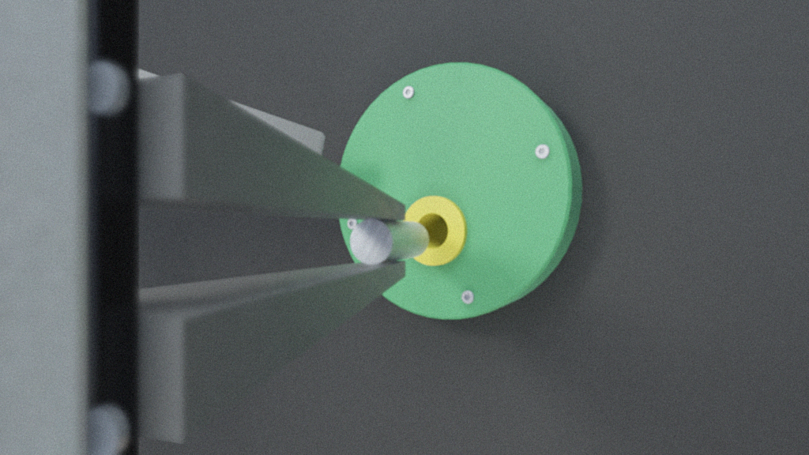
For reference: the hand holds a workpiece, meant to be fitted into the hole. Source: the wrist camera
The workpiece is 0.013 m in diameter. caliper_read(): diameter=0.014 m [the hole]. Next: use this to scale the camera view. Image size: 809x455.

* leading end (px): (411, 239)
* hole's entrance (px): (431, 230)
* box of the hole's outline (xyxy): [416, 213, 448, 248]
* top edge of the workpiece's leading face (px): (411, 221)
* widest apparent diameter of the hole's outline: 36 px
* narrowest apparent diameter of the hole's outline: 32 px
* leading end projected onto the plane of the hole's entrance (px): (431, 238)
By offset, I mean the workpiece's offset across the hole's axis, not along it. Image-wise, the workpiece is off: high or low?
Low
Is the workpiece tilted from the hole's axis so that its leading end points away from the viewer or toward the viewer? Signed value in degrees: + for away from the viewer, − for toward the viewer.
11.4
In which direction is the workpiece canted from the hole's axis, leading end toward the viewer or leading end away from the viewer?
away
